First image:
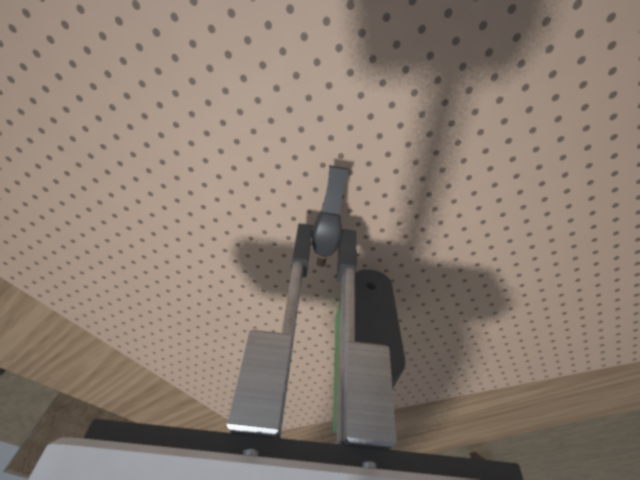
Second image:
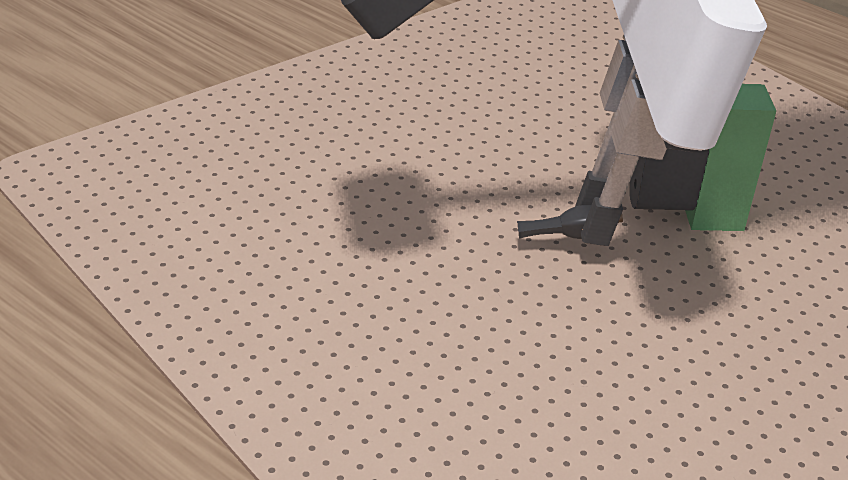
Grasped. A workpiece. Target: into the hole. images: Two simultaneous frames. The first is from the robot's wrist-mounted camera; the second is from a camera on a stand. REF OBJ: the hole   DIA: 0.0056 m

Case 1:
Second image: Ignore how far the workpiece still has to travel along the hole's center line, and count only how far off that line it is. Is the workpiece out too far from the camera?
No

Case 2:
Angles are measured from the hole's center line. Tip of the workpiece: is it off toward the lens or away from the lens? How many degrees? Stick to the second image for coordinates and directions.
Toward the lens, 7°

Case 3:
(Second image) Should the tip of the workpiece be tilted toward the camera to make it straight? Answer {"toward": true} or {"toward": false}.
{"toward": false}

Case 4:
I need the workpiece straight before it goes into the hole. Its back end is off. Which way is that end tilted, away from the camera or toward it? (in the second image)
Away from the camera.

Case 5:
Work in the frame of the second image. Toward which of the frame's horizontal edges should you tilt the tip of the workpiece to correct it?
Toward the bottom edge

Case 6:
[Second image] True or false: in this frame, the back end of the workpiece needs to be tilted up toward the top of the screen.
True

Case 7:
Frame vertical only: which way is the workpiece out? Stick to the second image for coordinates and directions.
Toward the bottom

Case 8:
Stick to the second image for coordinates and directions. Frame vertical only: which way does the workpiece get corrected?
Toward the top

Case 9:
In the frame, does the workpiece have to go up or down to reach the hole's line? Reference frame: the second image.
It has to go up in the frame.
